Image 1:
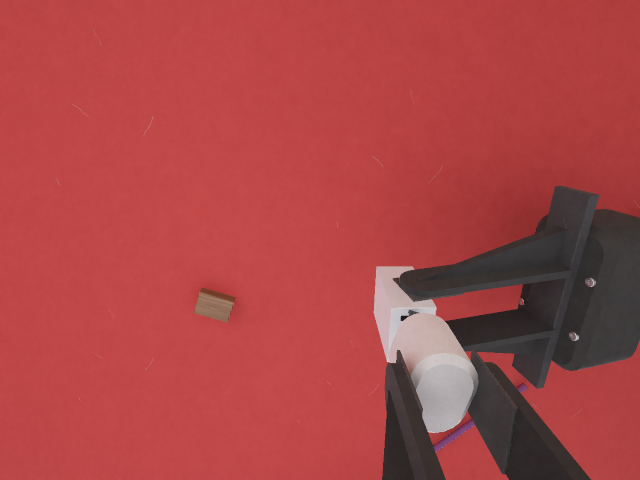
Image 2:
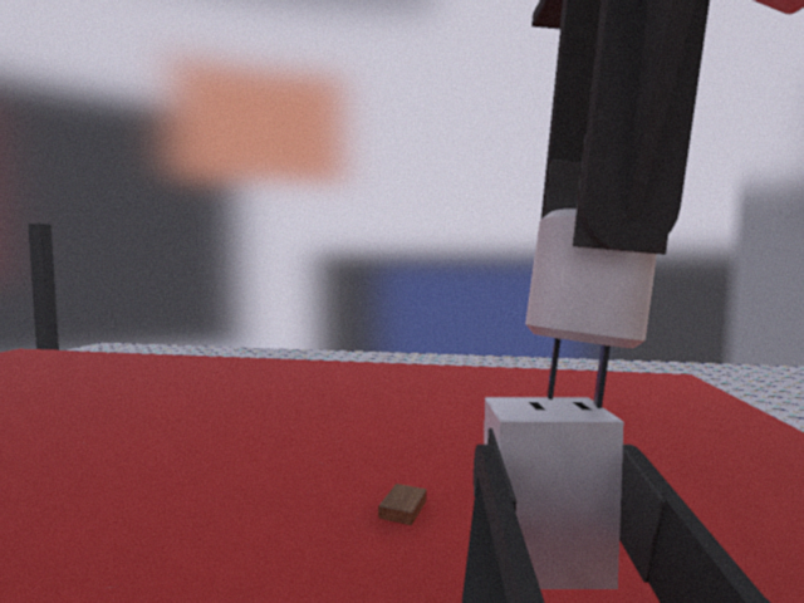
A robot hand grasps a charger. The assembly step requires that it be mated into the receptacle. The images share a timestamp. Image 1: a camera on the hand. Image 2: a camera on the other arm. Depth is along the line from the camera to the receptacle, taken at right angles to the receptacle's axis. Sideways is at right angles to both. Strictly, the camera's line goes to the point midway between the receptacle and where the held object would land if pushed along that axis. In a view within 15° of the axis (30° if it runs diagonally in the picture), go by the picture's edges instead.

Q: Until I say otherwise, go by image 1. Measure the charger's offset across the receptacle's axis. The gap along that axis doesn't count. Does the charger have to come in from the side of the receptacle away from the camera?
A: No
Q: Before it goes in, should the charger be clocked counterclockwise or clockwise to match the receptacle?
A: counterclockwise
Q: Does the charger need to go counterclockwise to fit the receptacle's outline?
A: Yes
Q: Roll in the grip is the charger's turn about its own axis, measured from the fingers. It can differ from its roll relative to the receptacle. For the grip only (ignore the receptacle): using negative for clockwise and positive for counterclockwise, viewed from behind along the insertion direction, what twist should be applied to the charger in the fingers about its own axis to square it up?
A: 17°
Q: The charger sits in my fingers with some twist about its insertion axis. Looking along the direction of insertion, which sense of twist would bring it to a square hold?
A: Counterclockwise
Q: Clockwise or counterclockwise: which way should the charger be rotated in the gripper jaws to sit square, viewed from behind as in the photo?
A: Counterclockwise
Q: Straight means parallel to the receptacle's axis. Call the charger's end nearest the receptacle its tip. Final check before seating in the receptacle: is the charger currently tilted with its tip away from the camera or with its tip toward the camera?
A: It is tilted with its tip 8° away from the camera.
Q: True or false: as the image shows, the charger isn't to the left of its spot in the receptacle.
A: True
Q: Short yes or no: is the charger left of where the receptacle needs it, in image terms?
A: No
